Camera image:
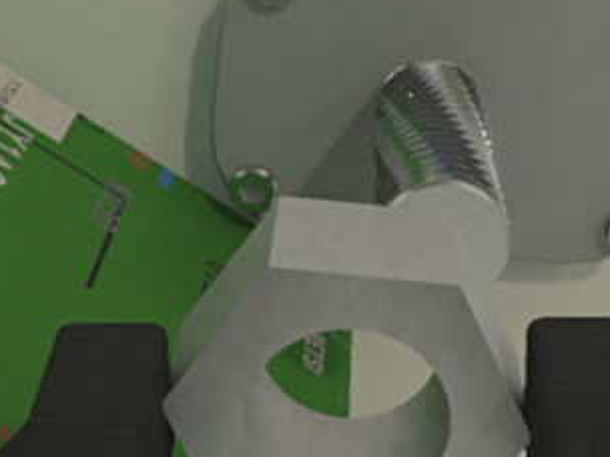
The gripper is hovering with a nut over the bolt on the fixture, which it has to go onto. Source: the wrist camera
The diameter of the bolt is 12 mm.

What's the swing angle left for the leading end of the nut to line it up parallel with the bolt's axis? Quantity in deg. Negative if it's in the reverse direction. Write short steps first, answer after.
Leading end at [350, 335]
10 mm back along its center line: [347, 420]
If it were straight, that would be at [347, 418]
The difference has a component of 0.6 px left
At about 16.81 px/mm, that's 0.6 / 16.81 = 0.0 mm
Its back end leans asin(0.0 / 10) = 0° that way
So: 0
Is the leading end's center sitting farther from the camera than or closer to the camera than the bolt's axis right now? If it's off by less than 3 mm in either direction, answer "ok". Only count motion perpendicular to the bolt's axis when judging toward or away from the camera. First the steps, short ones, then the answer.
Leading end at [350, 335], bolt at [443, 244]
Gap along the axis ≈ 27.3 mm
Pushed straight on, it lands at [355, 175]
Its miss has a component of 72.2 px closer to the camera
Scale that way ≈ 10.91 px/mm
Offset = 72.2 / 10.91 = 6.6 mm
So: closer
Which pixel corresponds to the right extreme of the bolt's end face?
[510, 241]
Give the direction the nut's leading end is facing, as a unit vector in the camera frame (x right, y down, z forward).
[-0.01, -0.27, 0.96]
